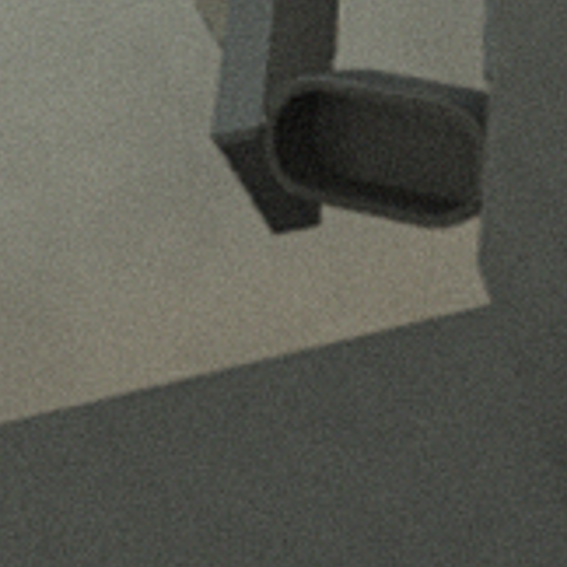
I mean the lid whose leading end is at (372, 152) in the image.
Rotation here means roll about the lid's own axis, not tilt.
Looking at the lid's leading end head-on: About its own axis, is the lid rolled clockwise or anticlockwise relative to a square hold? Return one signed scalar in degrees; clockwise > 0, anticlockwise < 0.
22
